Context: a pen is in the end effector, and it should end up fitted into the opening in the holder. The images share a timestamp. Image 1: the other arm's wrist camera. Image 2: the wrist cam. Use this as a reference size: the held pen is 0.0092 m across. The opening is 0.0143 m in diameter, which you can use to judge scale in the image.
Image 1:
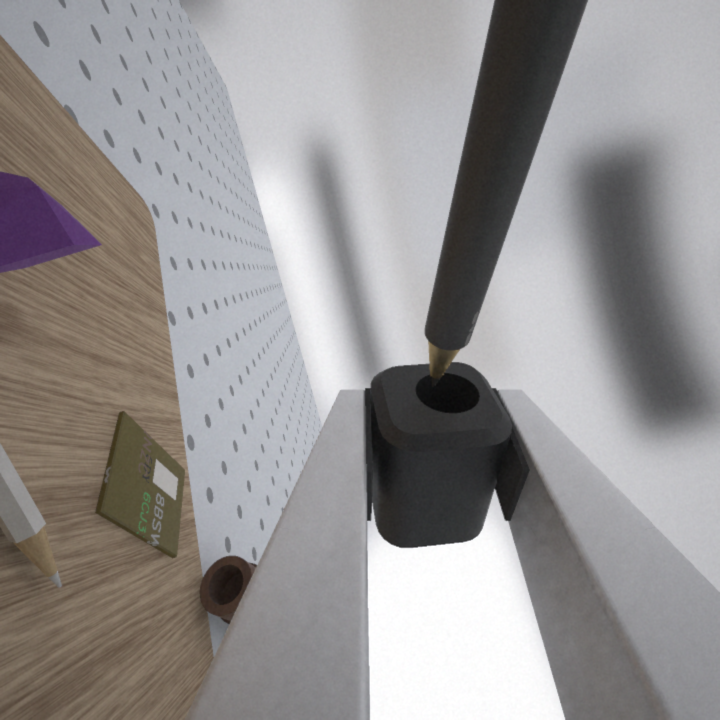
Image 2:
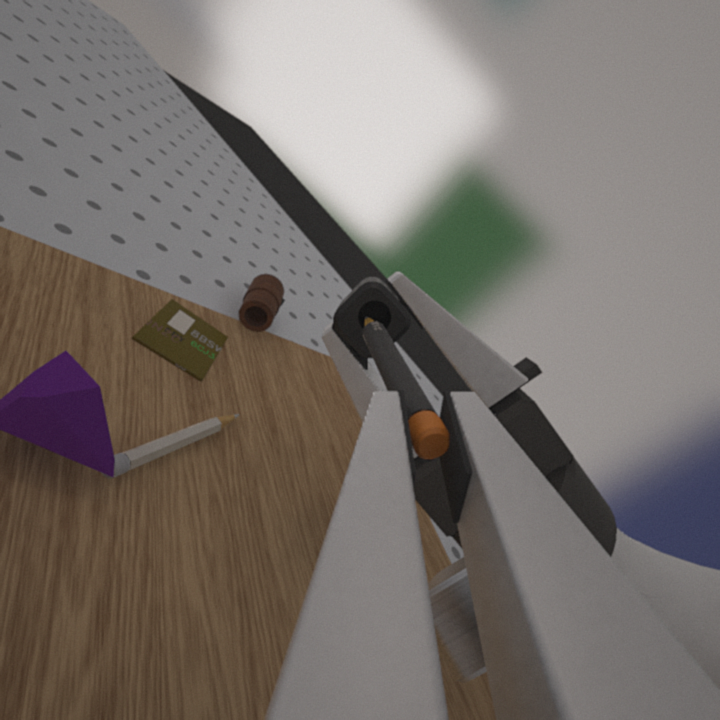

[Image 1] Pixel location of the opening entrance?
(447, 391)

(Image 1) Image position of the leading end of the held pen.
(432, 385)

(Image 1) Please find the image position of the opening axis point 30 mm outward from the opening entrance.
(467, 266)

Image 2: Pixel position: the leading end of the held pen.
(366, 317)

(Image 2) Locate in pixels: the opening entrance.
(374, 317)

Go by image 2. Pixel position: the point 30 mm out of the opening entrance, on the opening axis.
(375, 329)

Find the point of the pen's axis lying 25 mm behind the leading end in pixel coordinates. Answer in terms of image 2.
(377, 339)

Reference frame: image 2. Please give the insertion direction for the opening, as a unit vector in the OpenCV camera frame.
[0.02, -0.25, 0.97]

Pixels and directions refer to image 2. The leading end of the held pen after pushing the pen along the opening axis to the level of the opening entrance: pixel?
(366, 317)

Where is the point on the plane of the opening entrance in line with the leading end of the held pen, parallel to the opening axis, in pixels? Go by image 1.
(432, 386)

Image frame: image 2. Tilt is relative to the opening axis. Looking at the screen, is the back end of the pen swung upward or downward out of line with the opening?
downward

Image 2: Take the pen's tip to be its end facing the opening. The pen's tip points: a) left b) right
a

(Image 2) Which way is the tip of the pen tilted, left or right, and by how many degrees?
Left, 11 degrees

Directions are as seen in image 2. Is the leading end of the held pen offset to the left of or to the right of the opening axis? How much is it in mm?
3.6 mm left

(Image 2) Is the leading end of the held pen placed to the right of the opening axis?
no

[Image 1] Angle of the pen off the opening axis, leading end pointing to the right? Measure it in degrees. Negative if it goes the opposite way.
-5

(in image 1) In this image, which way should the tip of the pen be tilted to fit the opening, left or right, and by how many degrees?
Right, 5 degrees
